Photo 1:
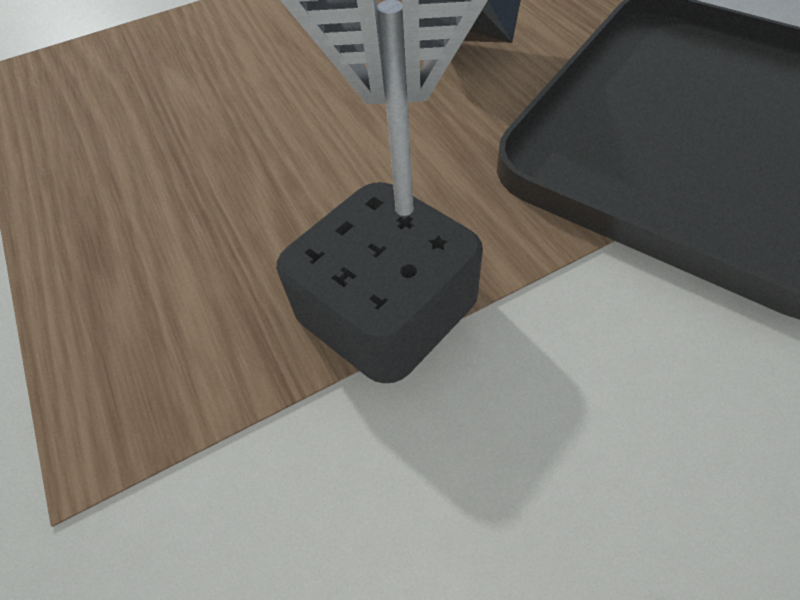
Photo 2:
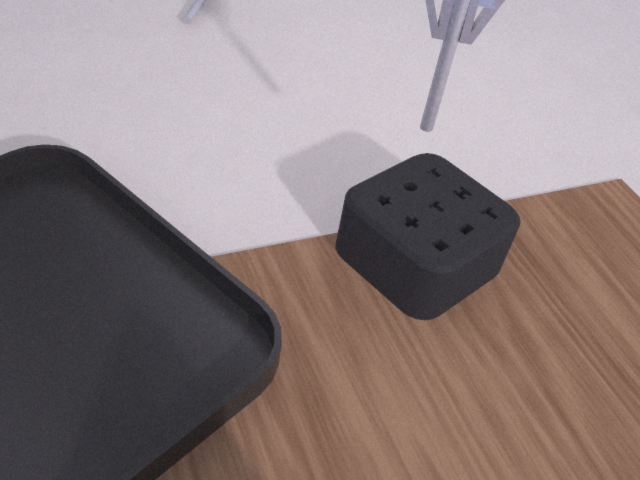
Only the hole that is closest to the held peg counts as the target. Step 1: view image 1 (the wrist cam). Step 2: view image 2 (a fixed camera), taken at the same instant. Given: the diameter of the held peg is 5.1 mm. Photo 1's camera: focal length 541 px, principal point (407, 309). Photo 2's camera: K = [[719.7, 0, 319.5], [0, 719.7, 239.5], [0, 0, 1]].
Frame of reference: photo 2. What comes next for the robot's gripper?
It's lined up and straight, so push it straight in.
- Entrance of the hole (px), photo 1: (408, 270)
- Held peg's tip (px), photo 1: (404, 209)
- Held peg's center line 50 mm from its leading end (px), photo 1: (392, 40)
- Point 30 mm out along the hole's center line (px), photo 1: (404, 206)
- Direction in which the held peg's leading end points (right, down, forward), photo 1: [0.05, 0.55, 0.83]
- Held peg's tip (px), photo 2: (426, 127)
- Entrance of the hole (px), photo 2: (410, 186)
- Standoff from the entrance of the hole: 29.0 mm
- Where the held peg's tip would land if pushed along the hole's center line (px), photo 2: (410, 186)
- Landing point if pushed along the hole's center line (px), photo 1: (408, 271)
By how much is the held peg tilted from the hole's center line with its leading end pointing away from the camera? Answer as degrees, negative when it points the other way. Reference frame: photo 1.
0
